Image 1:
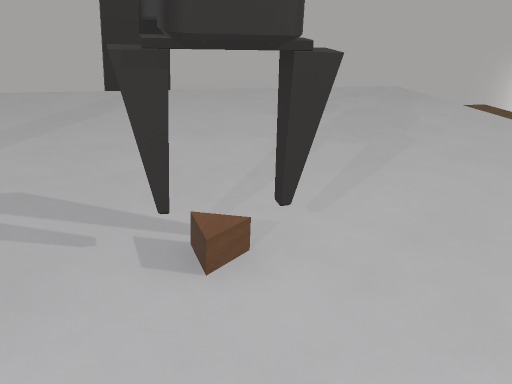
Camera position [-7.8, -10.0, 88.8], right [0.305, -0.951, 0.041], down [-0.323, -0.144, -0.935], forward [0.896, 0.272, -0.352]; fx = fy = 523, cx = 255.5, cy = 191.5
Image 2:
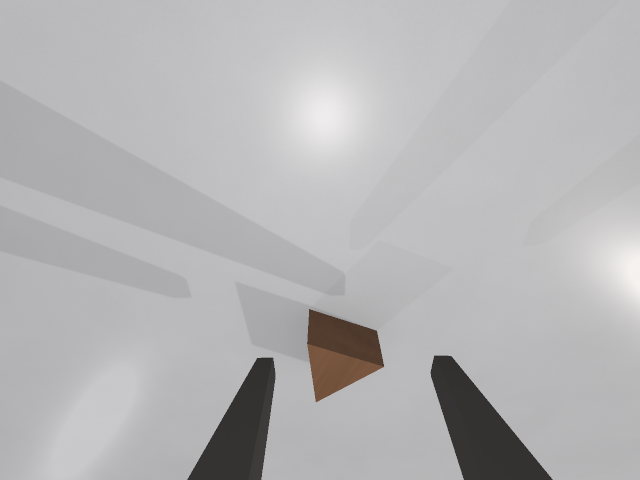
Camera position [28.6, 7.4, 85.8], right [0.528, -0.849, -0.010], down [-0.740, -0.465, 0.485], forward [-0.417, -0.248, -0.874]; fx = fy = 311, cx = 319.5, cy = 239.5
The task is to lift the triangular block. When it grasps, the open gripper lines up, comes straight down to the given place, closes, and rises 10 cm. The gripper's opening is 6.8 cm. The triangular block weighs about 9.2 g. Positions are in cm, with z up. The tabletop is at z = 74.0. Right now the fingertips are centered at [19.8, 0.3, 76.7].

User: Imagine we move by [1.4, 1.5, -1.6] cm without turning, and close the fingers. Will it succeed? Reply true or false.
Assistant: false

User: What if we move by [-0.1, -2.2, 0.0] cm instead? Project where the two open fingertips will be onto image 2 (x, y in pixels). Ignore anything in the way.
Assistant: [315, 384] and [467, 382]

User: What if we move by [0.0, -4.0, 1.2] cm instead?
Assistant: [352, 423] and [511, 421]
